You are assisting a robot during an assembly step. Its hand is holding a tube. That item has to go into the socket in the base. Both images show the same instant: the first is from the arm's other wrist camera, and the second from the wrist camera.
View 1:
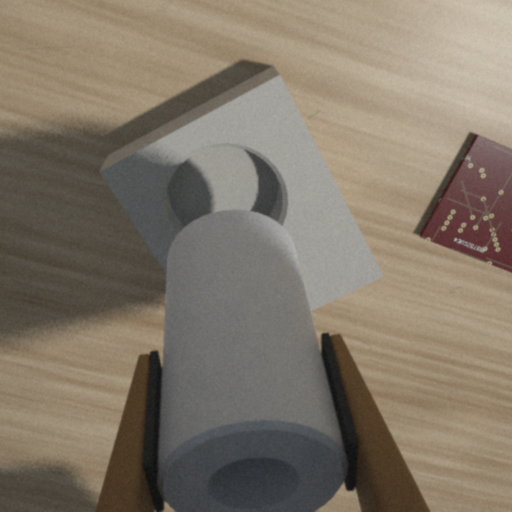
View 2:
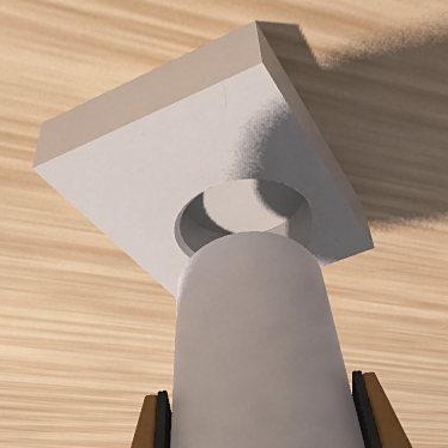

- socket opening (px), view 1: (224, 204)
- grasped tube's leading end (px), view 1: (231, 261)
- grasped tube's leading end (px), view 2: (250, 289)
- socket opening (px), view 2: (247, 229)
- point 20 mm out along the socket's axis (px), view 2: (254, 299)
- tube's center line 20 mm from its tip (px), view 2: (258, 364)
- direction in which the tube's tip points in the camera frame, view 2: [-0.06, -0.51, 0.86]
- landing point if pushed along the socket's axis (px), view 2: (243, 213)
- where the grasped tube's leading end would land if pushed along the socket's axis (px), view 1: (228, 223)
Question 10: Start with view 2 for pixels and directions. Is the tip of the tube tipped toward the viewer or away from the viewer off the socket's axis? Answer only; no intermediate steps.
away
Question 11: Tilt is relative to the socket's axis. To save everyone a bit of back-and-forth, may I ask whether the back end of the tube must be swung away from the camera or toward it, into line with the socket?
Away
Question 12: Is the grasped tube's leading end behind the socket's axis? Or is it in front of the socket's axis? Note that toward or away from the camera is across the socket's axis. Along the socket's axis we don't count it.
in front
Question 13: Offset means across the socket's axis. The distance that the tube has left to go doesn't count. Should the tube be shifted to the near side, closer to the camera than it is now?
No
